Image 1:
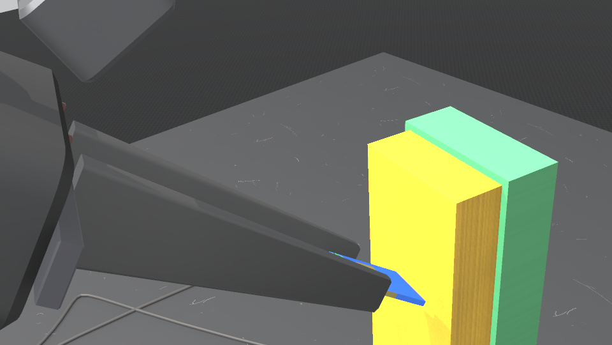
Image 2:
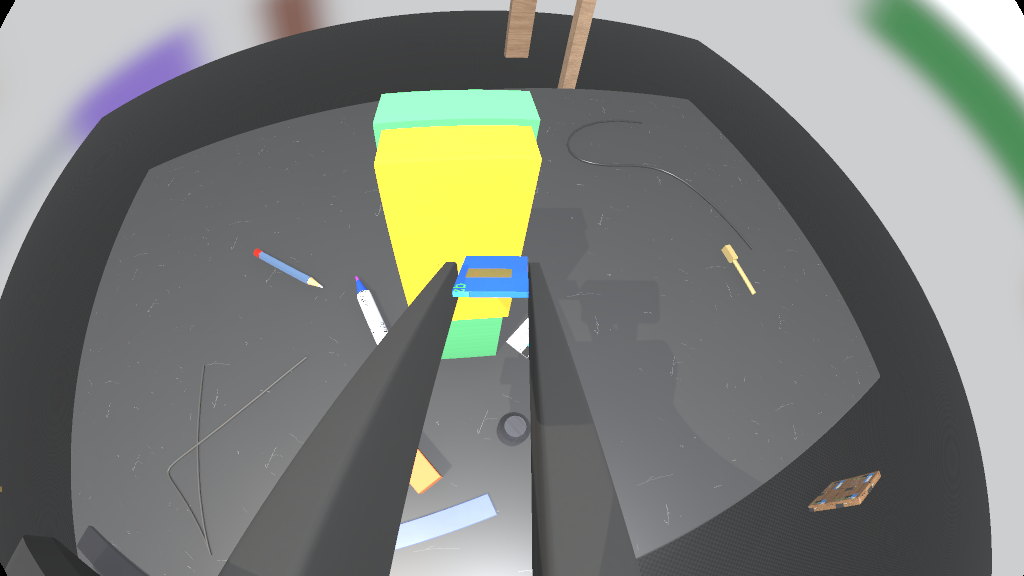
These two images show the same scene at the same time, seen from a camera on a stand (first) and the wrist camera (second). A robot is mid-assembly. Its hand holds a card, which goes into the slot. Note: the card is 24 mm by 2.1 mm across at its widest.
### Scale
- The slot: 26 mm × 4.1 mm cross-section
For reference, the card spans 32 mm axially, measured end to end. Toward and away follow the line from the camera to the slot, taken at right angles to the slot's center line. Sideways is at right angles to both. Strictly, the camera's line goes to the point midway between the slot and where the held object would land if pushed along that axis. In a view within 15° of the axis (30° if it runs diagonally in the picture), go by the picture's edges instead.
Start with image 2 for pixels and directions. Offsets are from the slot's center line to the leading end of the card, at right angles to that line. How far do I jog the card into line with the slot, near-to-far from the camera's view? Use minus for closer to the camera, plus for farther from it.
+14.9 mm
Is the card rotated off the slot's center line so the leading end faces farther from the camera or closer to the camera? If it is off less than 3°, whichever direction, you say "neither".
farther
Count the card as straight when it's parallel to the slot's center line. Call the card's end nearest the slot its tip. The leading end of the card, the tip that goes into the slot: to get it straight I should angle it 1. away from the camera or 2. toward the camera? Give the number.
2
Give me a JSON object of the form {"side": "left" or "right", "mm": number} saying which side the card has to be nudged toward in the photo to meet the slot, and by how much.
{"side": "left", "mm": 12.2}
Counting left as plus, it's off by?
-12.2 mm
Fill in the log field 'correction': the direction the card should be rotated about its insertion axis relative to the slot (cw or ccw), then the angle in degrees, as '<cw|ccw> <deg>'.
cw 4
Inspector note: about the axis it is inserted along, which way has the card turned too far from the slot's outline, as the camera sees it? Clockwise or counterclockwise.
counterclockwise
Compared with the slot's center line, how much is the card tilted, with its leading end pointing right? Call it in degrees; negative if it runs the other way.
8
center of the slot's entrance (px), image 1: (413, 297)
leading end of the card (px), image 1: (409, 288)
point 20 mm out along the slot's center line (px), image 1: (372, 315)
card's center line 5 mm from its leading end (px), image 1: (399, 285)
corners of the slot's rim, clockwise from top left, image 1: (394, 276), (433, 310), (433, 318), (394, 284)
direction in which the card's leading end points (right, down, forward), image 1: [0.85, 0.30, 0.44]
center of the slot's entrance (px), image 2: (467, 263)
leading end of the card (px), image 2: (496, 258)
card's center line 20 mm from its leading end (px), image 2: (492, 279)
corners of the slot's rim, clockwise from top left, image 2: (437, 261), (497, 258), (496, 264), (438, 267)
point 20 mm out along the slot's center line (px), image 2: (470, 302)
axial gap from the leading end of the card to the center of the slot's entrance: 10.0 mm
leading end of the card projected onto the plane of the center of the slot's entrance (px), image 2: (493, 238)
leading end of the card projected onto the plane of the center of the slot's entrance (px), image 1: (430, 279)
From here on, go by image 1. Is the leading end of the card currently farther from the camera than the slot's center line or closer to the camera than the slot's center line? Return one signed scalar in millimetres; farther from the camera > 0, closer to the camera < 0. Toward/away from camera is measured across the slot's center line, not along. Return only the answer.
-18.9
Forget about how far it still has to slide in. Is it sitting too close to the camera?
Yes
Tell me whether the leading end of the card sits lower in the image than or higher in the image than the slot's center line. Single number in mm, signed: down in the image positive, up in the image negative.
-3.7
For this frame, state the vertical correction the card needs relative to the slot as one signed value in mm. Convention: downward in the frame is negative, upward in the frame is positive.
-3.7 mm
